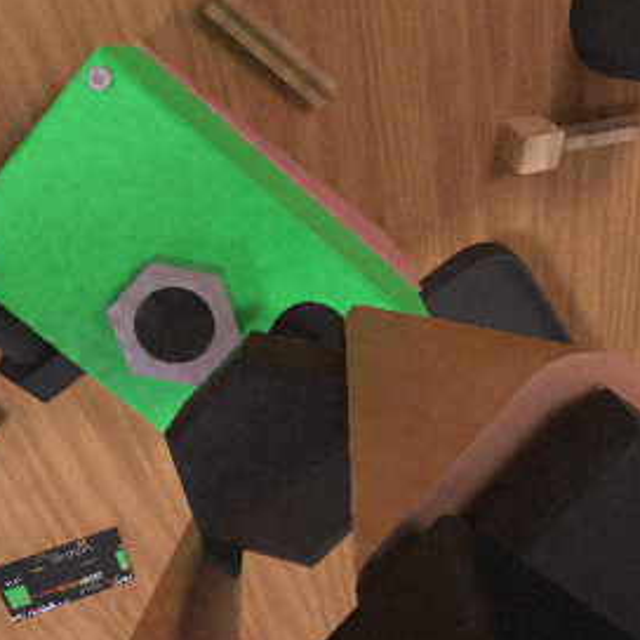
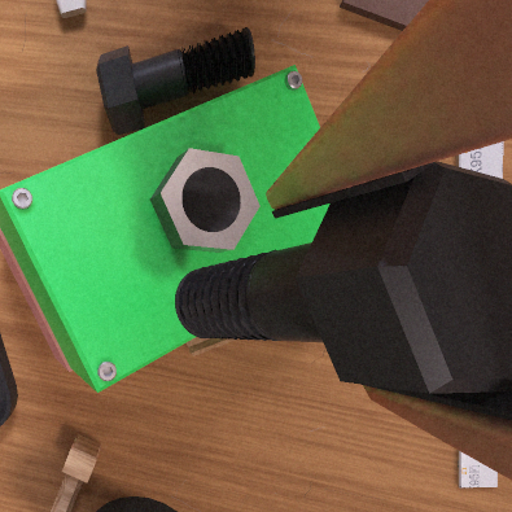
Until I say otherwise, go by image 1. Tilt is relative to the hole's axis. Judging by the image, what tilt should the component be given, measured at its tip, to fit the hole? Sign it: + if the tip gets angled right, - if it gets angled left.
-7°

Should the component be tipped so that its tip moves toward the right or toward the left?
Its tip should move toward the left.

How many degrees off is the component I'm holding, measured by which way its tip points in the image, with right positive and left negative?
7°

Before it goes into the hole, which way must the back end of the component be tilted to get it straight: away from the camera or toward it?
The back end must be tilted 3° away from the camera.

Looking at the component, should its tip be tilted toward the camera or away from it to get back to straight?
toward

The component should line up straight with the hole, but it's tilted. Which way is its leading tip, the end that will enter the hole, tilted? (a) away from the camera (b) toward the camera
a

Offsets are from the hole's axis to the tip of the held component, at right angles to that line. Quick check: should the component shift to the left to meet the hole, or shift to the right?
It should shift to the left.

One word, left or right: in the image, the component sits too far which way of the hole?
right

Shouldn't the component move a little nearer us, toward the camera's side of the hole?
No

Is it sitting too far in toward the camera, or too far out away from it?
Too far in toward the camera
